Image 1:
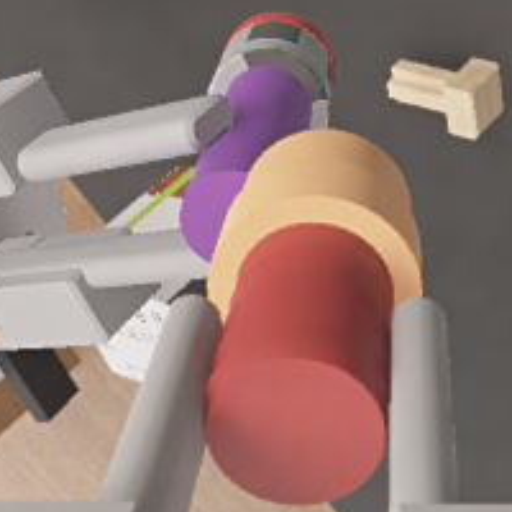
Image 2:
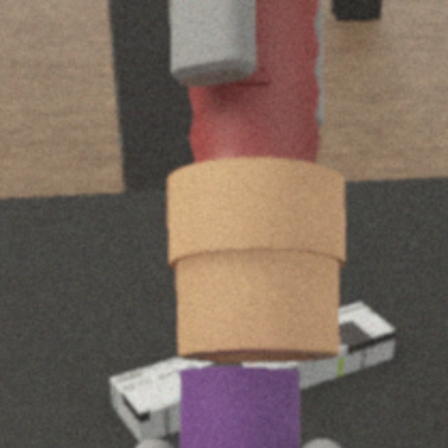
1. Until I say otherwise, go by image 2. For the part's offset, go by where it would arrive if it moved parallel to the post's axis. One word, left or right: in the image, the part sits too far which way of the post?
right
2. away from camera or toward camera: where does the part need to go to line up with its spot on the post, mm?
toward camera, 17 mm
